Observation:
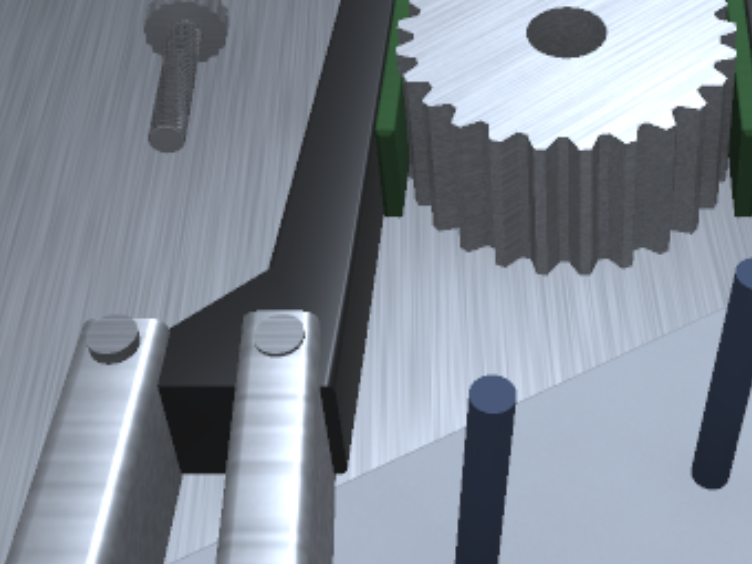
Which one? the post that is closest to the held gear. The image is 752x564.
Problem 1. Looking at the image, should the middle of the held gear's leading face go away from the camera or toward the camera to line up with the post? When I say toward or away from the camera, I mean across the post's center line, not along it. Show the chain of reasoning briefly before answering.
Lower end at (567, 155), post at (492, 394)
Gap along the axis ≈ 56.3 mm
Pushed straight on, it lands at (531, 450)
Its miss has a component of 52.0 px toward the camera
Scale that way ≈ 5.67 px/mm
Offset = 52.0 / 5.67 = 9.2 mm
Final answer: away
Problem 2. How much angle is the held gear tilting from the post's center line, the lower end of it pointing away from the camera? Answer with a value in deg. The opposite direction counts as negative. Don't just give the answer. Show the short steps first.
Lower end at (567, 155)
10 mm back along its center line: (567, 92)
If it were straight, that would be at (575, 91)
The difference has a component of 2.0 px toward the camera
At about 5.5 px/mm, that's 2.0 / 5.5 = 0.4 mm
Its top leans asin(0.4 / 10) = 2° that way, so its lower end points away from the camera
Final answer: +2
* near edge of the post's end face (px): (490, 413)
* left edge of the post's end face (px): (468, 391)
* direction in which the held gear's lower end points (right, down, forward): [0.00, 0.79, 0.61]
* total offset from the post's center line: 11.2 mm
